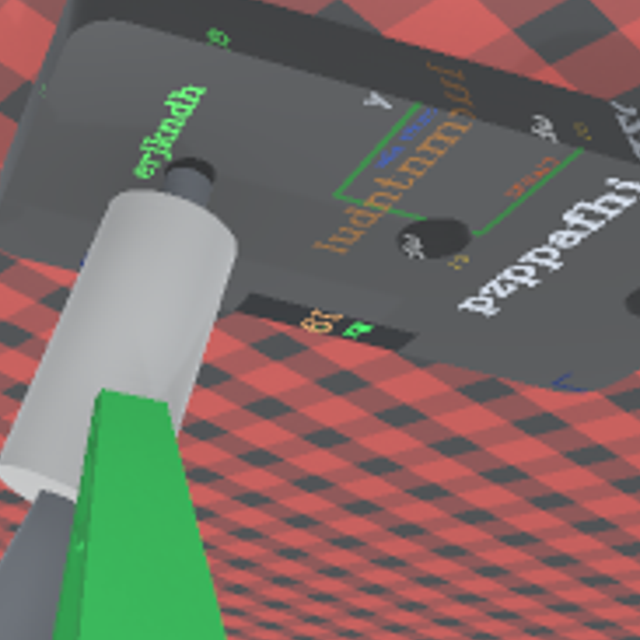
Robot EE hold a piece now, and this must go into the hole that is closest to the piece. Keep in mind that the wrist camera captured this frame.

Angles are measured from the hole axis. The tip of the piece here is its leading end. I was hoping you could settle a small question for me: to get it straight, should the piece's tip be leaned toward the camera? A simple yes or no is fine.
No
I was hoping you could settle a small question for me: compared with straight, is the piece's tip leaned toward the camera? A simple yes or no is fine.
Yes
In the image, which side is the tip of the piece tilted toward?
Right
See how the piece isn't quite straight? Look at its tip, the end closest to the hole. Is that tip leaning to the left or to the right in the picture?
Right
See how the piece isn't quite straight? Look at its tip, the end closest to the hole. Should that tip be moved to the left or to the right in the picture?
Left
